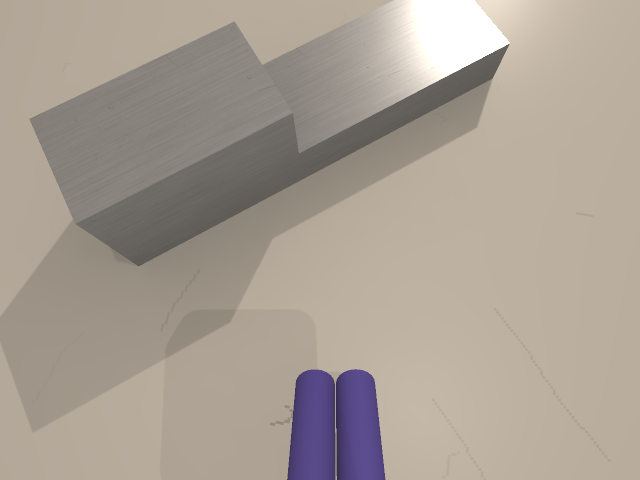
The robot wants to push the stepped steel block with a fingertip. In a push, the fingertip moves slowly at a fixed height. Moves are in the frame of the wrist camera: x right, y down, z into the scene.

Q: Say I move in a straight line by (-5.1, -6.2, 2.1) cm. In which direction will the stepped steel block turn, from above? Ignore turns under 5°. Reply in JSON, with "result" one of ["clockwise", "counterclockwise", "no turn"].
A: {"result": "clockwise"}
